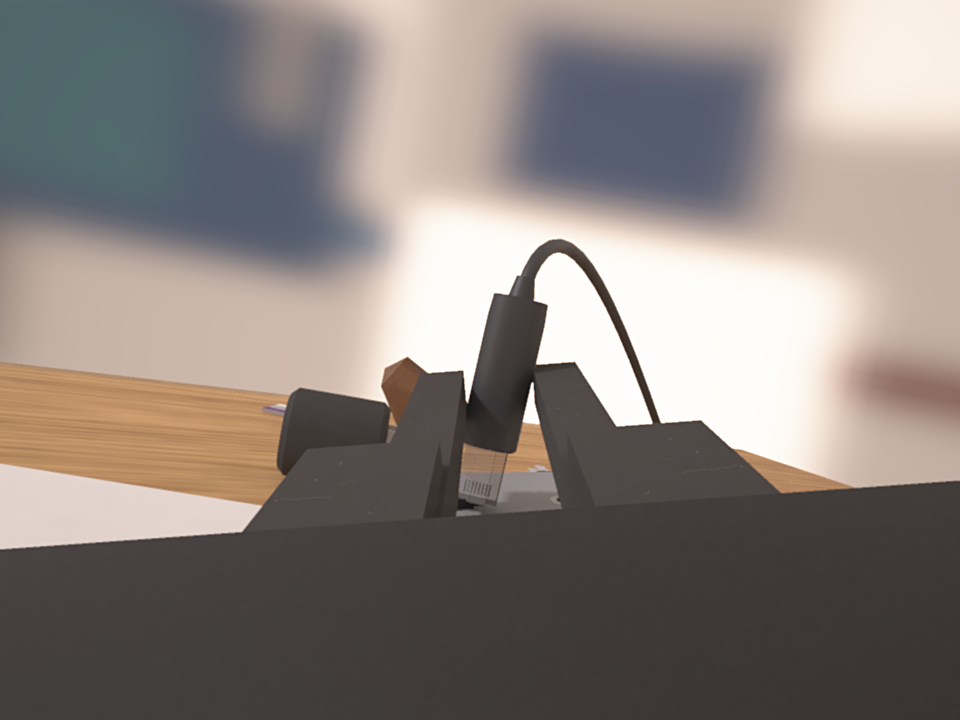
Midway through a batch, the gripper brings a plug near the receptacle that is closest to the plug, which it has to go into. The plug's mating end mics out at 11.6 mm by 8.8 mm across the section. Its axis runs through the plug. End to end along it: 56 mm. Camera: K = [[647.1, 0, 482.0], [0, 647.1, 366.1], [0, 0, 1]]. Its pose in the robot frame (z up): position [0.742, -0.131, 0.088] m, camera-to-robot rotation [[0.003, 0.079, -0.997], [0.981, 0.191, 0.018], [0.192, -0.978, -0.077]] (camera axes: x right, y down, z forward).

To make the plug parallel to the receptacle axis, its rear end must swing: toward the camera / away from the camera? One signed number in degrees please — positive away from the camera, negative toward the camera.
-4
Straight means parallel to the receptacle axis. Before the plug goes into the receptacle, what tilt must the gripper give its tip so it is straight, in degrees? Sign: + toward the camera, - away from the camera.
-4°
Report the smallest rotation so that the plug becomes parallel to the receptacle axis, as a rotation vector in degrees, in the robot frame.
[10, 4, 0]
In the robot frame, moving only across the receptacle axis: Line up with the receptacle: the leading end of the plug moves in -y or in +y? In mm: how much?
-y, 4.0 mm
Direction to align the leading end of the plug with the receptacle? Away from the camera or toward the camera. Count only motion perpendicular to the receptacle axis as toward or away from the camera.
away
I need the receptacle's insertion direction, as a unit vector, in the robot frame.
[-0.03, 0.14, -0.99]
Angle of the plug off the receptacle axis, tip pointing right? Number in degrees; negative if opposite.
-10
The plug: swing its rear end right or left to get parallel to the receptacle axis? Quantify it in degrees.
left, 10°
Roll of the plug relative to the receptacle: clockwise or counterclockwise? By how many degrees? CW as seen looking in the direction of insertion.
clockwise, 15°
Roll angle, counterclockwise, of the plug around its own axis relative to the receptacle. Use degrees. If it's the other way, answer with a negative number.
-15
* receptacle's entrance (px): (460, 502)
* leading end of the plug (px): (475, 498)
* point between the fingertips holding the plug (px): (499, 386)
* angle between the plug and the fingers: 100°
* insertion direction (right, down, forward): [-0.06, 0.99, 0.11]
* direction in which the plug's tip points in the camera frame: [-0.22, 0.97, 0.04]
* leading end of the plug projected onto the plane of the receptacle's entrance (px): (474, 509)
